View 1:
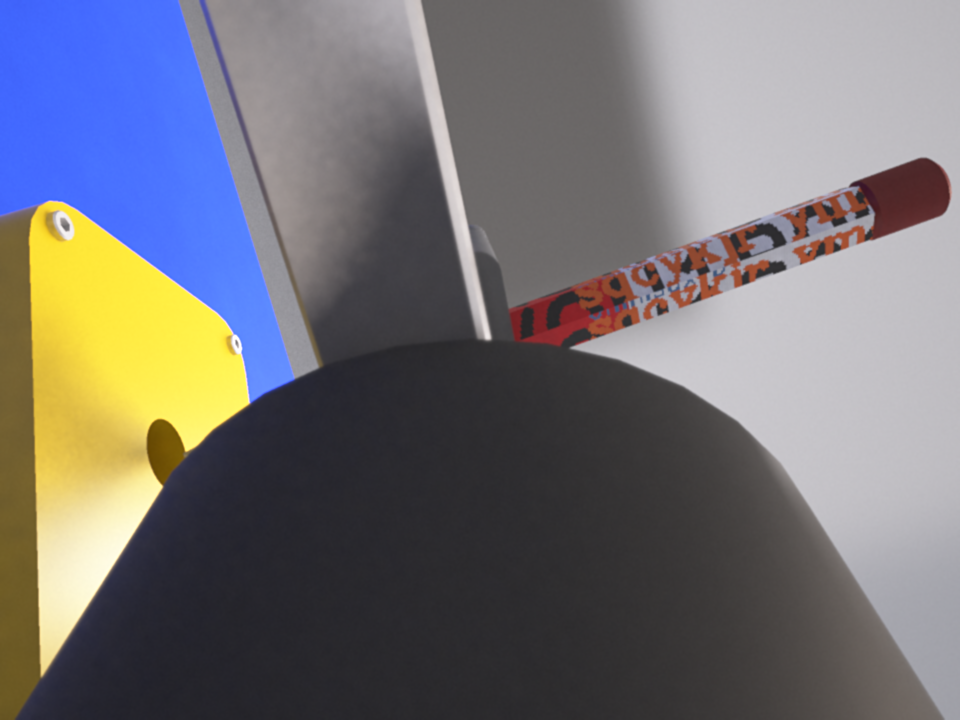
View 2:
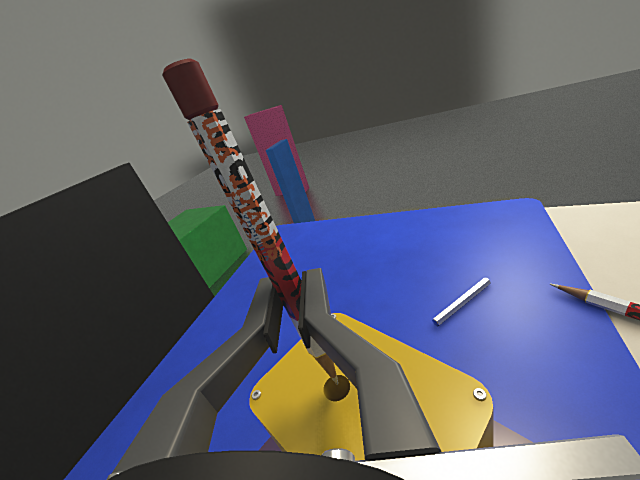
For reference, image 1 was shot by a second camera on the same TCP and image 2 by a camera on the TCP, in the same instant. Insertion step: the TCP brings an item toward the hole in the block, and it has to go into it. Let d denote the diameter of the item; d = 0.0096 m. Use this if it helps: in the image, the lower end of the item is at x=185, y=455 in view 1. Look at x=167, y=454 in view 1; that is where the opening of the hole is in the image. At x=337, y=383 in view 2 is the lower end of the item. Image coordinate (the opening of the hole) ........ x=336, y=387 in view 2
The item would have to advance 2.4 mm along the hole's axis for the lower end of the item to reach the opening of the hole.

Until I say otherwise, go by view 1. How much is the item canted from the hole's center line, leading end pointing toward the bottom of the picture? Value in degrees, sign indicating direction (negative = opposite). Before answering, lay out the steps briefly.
Leading end at x=185, y=455
50 mm back along its center line: x=478, y=349
If it were straight, that would be at x=486, y=376
The difference has a component of 28.1 px toward the top of the picture
At about 6.38 px/mm, that's 28.1 / 6.38 = 4.4 mm
Its back end leans asin(4.4 / 50) = 5° that way, so its leading end points toward the bottom of the picture
So: 5
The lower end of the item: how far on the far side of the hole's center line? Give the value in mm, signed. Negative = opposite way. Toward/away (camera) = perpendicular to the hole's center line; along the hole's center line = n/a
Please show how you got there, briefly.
View 1: leading end at x=185, y=455, hole at x=167, y=454
View 2: leading end at x=337, y=383, hole at x=336, y=387
Let g be the gap along the axis, d the offset away from view 1's camera, and s the offset downward in view 1
s ≈ 0.8 mm
In view 1 it looks 2.5 mm out along the axis: 0.88 g + 0.47 d = 2.5
In view 2 it looks 1.0 mm across the axis (right is positive): 0.73 d + 0.68 s = 1.0
Solving: g = 2.5 mm, d = 0.6 mm
So: 0.6
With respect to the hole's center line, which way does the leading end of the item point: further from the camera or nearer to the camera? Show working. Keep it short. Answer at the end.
If it were straight, the item would be seen about 63° from end-on
It's seen about 66° from end-on
Its back end leans 66 - 63 = 3° further from the camera, so its leading end points nearer to the camera
So: Nearer
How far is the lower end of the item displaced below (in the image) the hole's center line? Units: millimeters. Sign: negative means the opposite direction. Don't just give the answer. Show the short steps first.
Leading end at x=185, y=455, hole at x=167, y=454
Gap along the axis ≈ 2.4 mm
Pushed straight in, it lands at x=171, y=459
Its miss has a component of 4.9 px toward the bottom of the picture
Scale that way ≈ 6.24 px/mm
Offset = 4.9 / 6.24 = 0.8 mm
So: 0.8
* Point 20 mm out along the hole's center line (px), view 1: x=286, y=423
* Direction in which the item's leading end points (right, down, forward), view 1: [-0.94, 0.34, 0.03]
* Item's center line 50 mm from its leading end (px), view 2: x=292, y=293
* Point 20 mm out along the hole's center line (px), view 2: x=323, y=358
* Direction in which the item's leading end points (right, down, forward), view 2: [0.34, 0.84, 0.41]
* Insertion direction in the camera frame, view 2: [0.29, 0.83, 0.49]
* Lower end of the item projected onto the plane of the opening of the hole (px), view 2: x=338, y=386
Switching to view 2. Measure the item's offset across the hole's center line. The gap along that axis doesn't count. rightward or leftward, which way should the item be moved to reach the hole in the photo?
leftward
